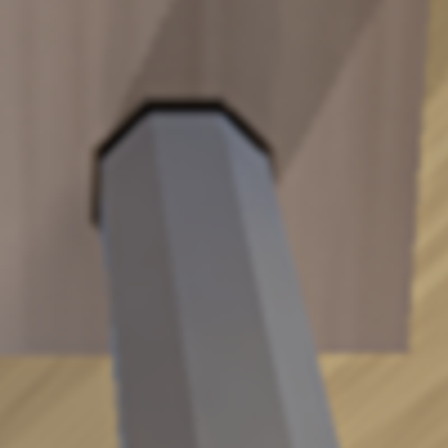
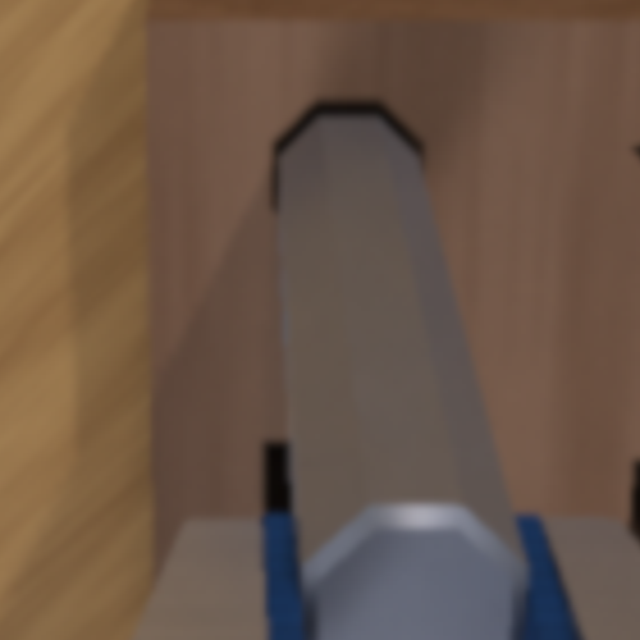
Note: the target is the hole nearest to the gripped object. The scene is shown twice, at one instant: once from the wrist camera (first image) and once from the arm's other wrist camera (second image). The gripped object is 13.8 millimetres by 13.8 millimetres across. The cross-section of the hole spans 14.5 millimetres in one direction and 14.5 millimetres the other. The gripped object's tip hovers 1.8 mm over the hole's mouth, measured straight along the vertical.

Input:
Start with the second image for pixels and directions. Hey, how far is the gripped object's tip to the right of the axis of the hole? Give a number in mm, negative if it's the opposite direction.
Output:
0.0
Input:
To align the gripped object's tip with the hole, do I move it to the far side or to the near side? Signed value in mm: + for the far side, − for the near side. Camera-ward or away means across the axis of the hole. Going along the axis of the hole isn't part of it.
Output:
-0.3
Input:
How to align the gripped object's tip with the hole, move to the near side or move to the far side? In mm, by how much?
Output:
Near side, 0.3 mm
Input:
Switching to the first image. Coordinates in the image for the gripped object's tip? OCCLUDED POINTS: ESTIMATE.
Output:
x=183, y=189
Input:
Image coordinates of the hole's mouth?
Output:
x=181, y=185
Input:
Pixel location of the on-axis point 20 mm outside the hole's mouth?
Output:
x=195, y=271
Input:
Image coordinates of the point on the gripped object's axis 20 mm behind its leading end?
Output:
x=197, y=276
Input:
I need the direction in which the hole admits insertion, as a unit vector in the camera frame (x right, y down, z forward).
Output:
[-0.02, -0.46, 0.89]
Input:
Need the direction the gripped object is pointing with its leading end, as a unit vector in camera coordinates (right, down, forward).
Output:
[-0.02, -0.46, 0.89]
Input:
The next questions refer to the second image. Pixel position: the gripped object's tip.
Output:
x=347, y=182
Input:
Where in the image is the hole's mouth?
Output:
x=346, y=174
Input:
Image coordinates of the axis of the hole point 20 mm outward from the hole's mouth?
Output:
x=355, y=232
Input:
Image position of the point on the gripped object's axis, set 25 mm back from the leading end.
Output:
x=358, y=257
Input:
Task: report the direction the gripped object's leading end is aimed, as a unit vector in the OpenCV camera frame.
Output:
[0.01, -0.39, 0.92]
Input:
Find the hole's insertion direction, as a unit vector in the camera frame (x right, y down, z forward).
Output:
[0.01, -0.39, 0.92]
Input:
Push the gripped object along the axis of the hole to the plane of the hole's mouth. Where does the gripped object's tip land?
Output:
x=346, y=177
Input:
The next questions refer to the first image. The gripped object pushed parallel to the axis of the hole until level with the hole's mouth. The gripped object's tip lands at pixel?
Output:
x=182, y=182
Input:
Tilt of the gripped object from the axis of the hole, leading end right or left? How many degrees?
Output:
0.0 deg
